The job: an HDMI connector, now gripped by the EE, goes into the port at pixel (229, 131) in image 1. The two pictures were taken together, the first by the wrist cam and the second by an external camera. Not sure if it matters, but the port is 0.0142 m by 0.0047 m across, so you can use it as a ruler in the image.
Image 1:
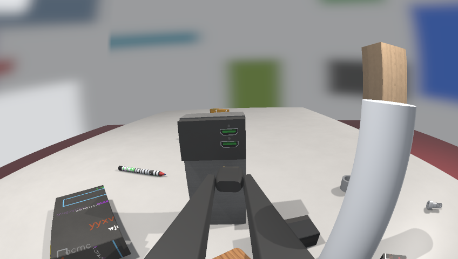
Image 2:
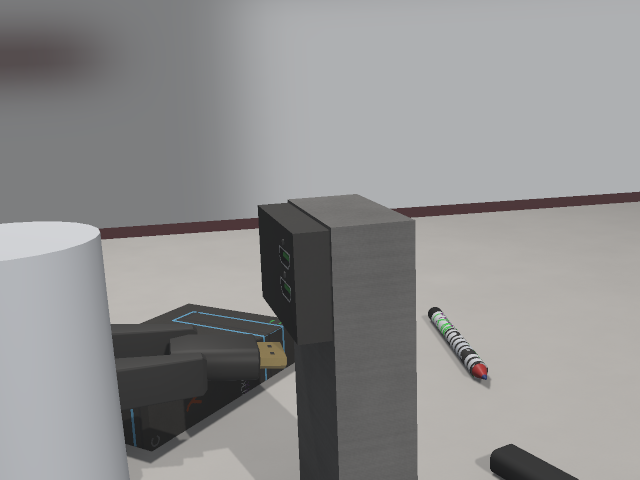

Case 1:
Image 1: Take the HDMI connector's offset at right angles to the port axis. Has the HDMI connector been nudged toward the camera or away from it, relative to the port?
Away from it

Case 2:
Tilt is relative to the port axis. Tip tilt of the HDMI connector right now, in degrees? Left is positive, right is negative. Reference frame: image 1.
-3°

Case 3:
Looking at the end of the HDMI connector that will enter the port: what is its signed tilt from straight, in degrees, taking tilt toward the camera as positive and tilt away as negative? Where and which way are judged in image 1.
-6°

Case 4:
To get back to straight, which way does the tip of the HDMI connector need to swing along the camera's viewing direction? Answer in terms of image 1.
Toward the camera

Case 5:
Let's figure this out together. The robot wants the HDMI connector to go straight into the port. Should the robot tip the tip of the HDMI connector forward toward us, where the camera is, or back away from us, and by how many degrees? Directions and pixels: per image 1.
Forward toward us, 6 degrees.
